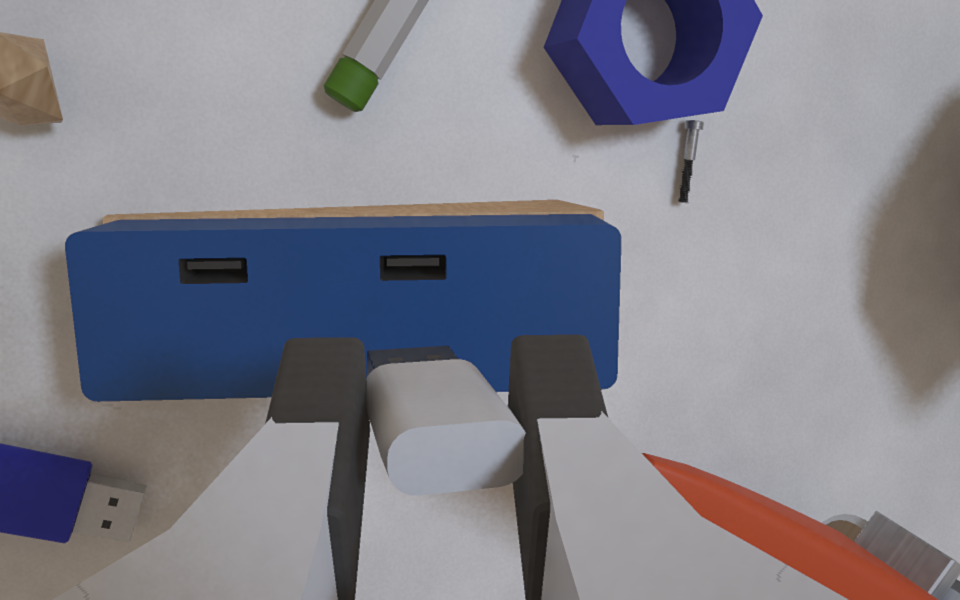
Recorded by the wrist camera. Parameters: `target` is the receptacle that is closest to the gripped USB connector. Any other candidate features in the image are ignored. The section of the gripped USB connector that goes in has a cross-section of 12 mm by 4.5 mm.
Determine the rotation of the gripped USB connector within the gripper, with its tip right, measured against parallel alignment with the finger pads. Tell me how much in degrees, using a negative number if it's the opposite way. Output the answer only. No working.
-11
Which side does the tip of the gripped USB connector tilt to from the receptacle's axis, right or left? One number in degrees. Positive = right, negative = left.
-11
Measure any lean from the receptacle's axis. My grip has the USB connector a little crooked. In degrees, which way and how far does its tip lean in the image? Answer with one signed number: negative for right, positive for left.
11°
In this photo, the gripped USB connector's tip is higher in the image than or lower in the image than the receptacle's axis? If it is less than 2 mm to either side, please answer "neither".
Lower
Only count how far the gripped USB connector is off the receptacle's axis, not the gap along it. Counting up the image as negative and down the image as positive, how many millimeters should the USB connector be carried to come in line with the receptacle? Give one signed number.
-8.0 mm
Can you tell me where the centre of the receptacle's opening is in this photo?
(413, 267)
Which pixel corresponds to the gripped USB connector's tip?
(408, 362)
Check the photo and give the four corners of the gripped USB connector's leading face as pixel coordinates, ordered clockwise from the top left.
(366, 350), (449, 344), (449, 374), (367, 380)
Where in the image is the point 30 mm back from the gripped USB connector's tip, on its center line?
(450, 440)
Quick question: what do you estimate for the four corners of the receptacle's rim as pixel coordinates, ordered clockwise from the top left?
(379, 255), (446, 254), (446, 279), (380, 280)
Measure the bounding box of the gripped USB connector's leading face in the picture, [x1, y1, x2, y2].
[366, 344, 449, 380]
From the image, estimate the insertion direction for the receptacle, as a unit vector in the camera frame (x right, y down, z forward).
[-0.05, -0.21, 0.98]
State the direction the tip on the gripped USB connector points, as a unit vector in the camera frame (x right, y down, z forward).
[-0.24, -0.21, 0.95]
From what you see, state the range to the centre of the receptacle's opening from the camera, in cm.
15.0 cm
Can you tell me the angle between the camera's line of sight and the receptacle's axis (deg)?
10°
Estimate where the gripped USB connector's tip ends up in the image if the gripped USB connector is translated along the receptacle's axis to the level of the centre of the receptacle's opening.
(414, 309)
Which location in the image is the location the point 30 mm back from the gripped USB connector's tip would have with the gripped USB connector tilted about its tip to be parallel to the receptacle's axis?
(399, 440)
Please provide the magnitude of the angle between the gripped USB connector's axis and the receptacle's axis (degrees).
11°
